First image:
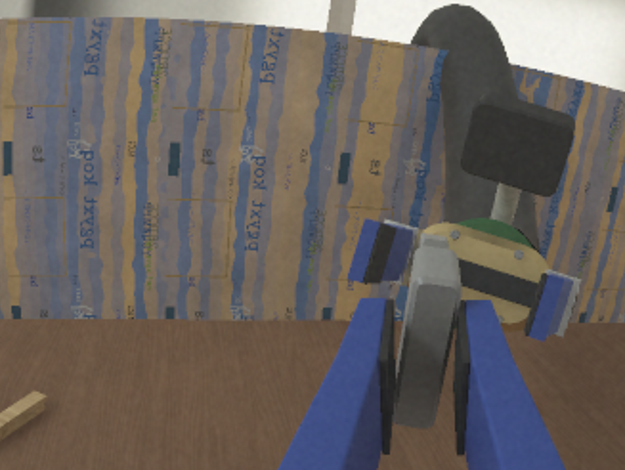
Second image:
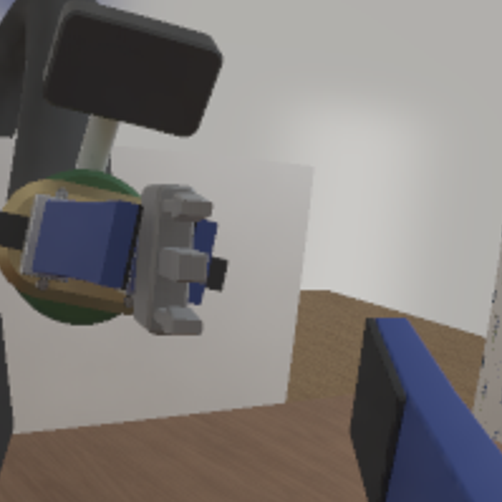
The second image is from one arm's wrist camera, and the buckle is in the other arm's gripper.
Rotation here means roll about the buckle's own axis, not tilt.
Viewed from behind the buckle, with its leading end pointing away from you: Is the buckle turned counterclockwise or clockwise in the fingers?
clockwise

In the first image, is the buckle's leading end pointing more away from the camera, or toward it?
away

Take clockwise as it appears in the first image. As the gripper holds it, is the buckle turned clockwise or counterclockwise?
clockwise

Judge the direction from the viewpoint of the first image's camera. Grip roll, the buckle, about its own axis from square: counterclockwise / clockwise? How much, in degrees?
8 deg clockwise
